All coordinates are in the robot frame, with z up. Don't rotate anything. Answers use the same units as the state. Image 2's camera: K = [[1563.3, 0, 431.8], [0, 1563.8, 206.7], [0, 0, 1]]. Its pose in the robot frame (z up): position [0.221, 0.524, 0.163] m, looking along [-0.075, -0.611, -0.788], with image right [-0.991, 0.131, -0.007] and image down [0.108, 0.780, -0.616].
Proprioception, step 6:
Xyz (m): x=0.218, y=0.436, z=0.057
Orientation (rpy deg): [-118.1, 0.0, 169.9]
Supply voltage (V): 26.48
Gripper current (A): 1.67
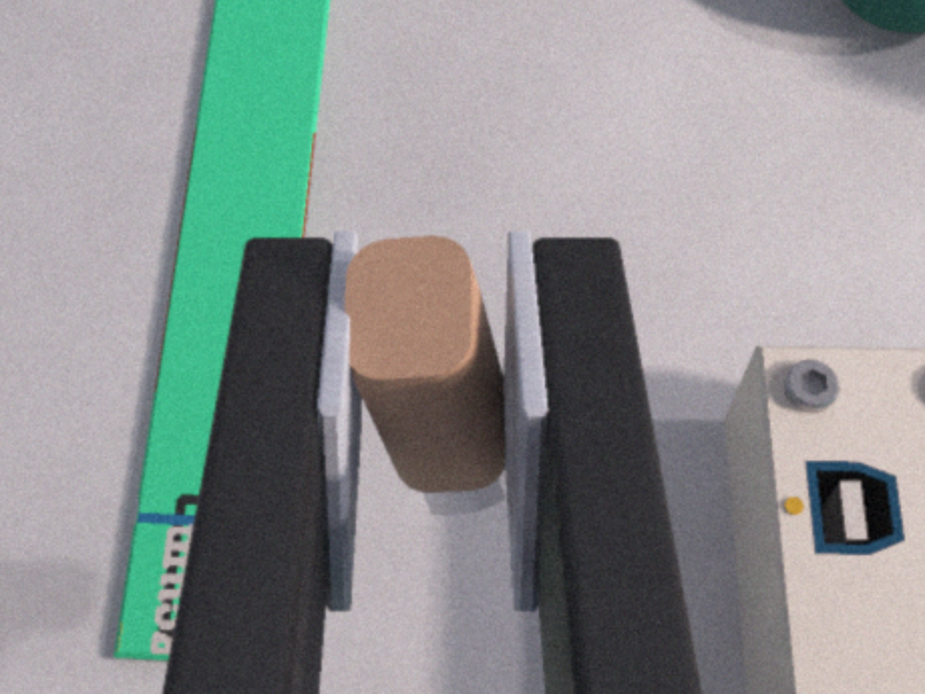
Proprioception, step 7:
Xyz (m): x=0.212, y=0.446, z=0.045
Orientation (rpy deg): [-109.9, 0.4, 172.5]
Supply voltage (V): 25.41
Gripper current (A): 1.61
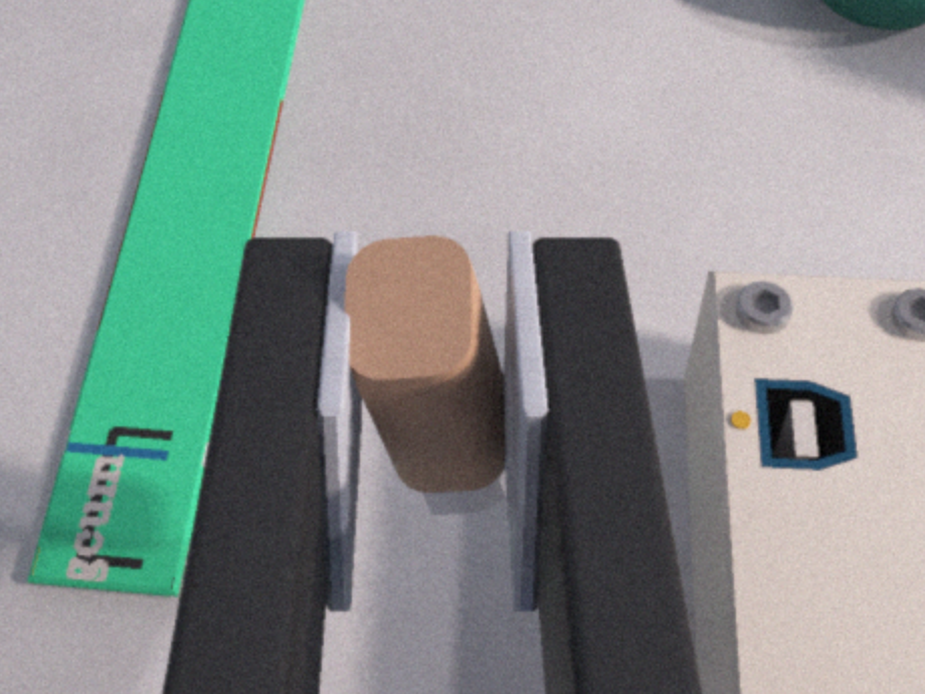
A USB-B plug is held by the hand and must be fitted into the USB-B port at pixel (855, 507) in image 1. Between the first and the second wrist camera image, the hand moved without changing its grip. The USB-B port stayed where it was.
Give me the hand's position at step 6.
x=0.218, y=0.436, z=0.057
